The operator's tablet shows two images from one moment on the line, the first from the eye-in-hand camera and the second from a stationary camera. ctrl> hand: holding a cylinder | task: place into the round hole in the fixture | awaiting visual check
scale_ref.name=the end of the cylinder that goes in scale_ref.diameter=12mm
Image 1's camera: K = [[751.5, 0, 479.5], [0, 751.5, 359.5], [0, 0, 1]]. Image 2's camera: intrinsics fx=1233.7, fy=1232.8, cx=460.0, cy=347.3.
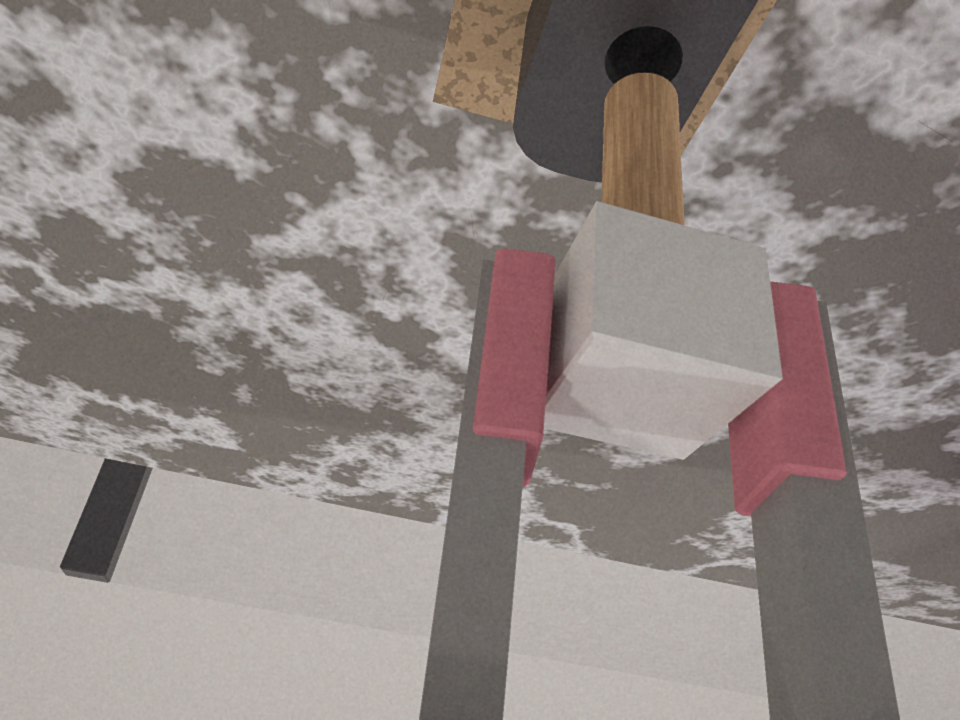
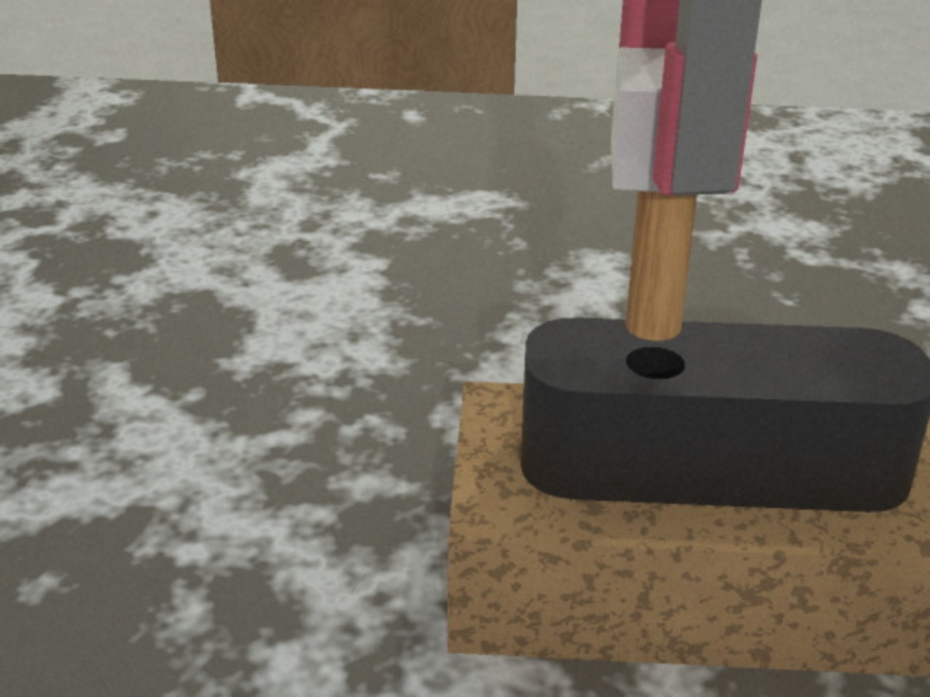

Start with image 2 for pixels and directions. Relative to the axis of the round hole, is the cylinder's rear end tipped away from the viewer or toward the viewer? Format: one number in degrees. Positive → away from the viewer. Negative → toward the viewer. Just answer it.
0
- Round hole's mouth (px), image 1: (643, 61)
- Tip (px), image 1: (640, 103)
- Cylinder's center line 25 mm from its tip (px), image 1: (642, 212)
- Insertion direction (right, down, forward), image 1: [0.11, -0.83, 0.54]
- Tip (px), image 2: (653, 325)
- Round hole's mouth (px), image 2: (655, 362)
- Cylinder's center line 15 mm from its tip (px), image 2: (659, 265)
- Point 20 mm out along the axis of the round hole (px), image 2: (664, 284)
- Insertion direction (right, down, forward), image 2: [-0.01, 0.84, 0.54]
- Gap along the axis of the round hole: 9.6 mm
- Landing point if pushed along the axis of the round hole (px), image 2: (649, 362)
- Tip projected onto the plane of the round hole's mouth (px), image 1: (640, 68)
